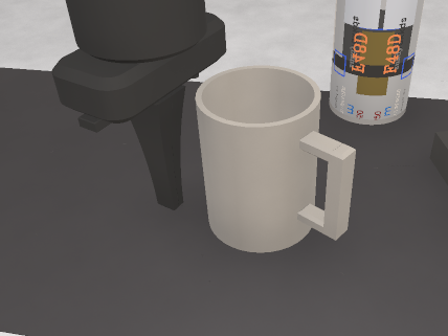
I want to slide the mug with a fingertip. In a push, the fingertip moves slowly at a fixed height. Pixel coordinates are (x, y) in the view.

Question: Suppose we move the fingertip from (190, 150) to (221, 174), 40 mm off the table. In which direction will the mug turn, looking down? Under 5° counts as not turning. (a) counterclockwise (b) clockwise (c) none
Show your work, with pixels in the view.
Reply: In the view, it goes mostly right.
The center of mass is at (267, 170).
The push's line passes below the center of mass.
Pushing right, below the center of mass, turns it counterclockwise.
Answer: a
